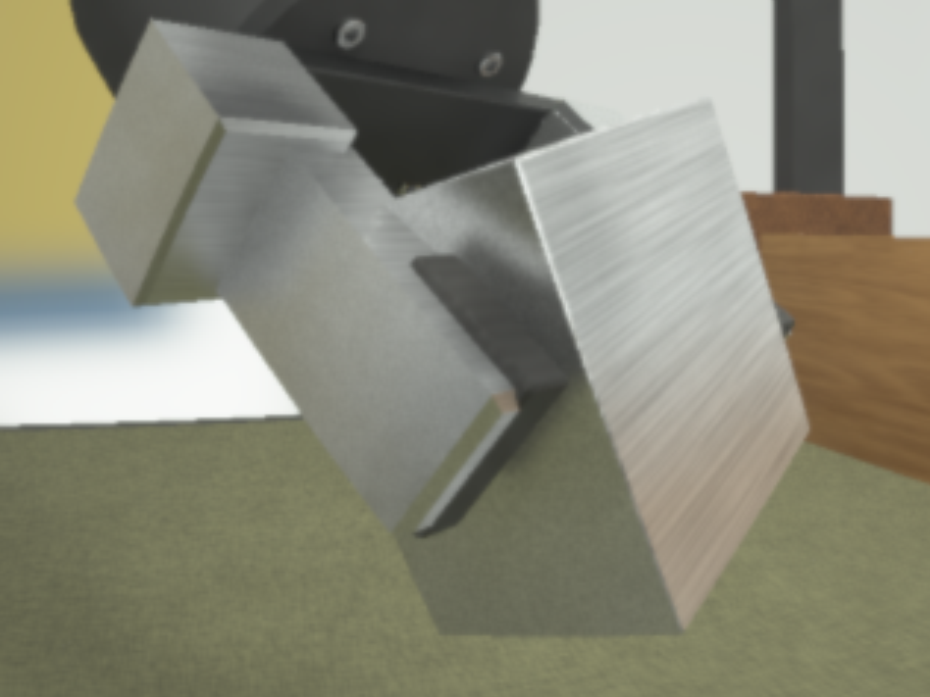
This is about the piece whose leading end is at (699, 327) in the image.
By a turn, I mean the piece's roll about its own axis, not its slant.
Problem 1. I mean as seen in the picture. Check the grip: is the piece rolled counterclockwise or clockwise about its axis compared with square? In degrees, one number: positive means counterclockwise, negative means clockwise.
14.5
